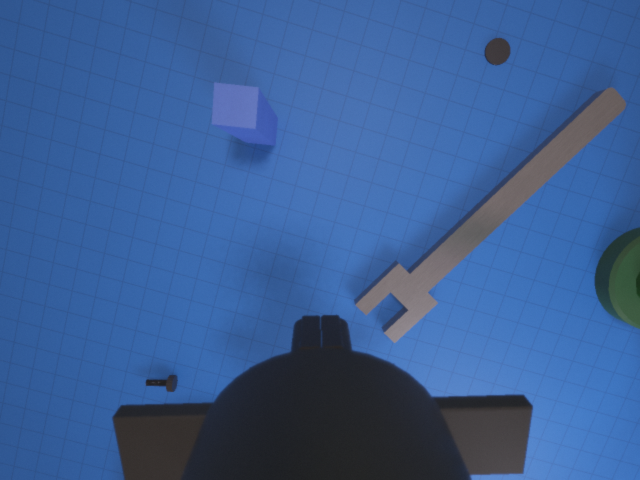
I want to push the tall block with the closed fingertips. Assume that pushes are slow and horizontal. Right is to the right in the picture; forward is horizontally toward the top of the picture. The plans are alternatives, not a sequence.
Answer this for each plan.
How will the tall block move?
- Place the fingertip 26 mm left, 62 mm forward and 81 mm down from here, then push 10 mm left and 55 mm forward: It starts to tip over.
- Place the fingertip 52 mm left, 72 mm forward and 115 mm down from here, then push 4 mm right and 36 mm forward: It starts to tip over.
